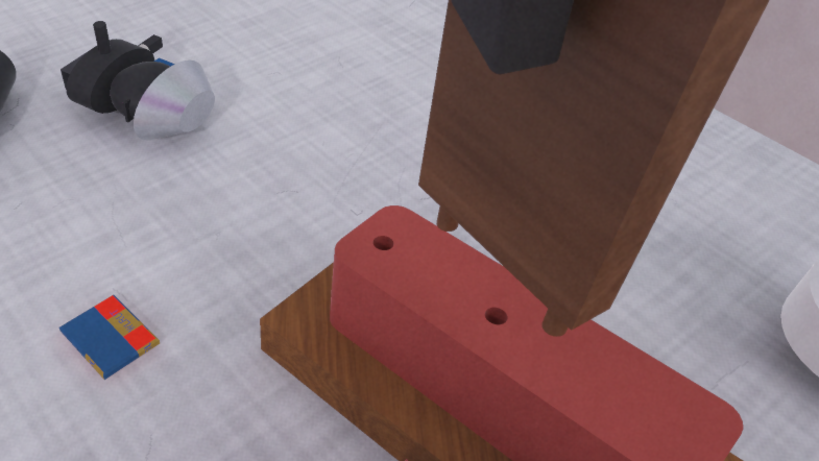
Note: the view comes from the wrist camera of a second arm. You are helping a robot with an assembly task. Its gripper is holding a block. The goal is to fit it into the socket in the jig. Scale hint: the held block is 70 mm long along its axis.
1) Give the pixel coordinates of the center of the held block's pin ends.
(496, 274)
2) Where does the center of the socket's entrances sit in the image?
(437, 277)
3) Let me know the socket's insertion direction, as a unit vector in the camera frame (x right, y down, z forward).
[0.00, 0.65, 0.76]
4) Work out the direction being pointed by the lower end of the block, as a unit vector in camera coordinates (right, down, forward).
[0.01, 0.63, 0.77]
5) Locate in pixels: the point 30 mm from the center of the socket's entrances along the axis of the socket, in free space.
(463, 165)
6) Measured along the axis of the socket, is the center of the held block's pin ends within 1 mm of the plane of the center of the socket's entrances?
No
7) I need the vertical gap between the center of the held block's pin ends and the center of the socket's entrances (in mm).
15
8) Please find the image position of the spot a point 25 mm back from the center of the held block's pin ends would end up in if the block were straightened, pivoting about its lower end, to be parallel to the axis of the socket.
(531, 167)
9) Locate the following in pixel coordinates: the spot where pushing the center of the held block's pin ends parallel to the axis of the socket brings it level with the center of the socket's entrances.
(480, 324)
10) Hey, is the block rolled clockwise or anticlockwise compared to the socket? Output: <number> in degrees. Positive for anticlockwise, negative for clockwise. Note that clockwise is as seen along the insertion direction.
-14.9
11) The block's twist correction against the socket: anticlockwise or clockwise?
The twist correction is anticlockwise.
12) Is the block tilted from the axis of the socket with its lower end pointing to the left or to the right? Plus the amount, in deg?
0.6 deg right
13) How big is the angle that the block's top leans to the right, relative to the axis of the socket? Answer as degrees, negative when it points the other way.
-0.6
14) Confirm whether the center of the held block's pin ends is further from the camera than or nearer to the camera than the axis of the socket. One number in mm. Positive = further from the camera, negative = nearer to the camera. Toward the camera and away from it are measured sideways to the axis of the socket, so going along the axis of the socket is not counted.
-9
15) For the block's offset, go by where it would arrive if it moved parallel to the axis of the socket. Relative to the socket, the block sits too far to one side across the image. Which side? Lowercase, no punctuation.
right
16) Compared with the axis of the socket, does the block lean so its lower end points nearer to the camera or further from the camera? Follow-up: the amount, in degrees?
1.3 deg further
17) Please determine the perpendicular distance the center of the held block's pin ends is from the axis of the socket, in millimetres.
14
